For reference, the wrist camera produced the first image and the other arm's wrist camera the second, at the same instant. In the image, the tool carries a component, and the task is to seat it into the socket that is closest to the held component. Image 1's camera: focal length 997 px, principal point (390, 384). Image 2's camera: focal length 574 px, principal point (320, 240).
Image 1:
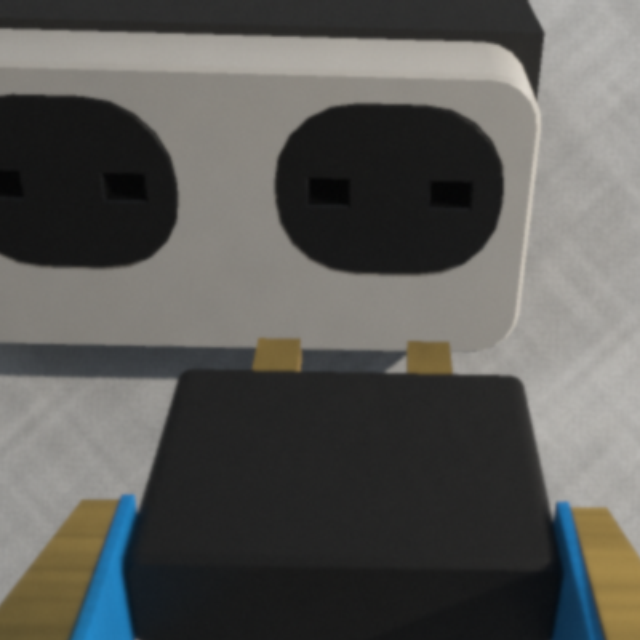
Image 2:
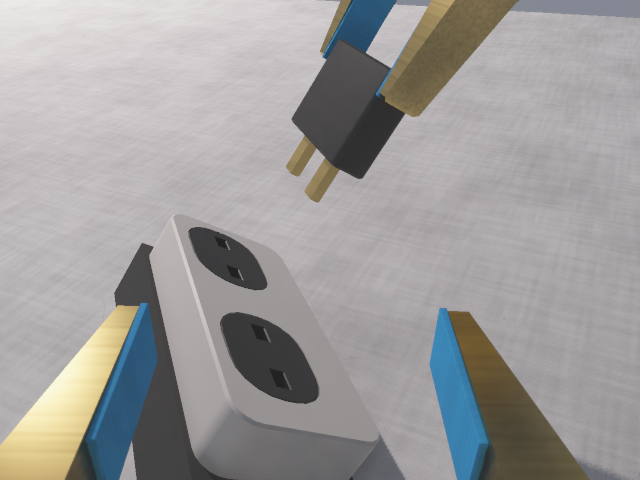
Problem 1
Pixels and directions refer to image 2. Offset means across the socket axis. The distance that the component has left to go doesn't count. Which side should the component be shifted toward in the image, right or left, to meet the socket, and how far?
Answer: Left, 9 mm

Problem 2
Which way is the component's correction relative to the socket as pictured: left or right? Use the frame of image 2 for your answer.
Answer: Left

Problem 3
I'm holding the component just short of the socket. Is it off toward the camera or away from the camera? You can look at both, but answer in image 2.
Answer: It's off toward the camera.
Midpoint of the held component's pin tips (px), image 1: (354, 349)
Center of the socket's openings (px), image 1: (389, 194)
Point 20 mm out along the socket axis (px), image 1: (390, 244)
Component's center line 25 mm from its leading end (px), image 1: (349, 452)
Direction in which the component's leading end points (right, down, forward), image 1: [-0.01, -0.56, 0.83]
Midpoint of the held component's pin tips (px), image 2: (300, 184)
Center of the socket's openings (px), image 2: (228, 257)
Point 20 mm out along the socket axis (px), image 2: (253, 216)
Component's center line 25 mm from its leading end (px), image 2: (336, 127)
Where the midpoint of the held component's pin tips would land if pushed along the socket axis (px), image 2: (247, 270)
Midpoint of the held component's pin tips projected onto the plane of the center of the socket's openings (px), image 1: (358, 230)

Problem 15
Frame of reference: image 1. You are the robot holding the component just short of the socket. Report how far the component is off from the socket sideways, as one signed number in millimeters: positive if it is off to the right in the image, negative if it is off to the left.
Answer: -5 mm
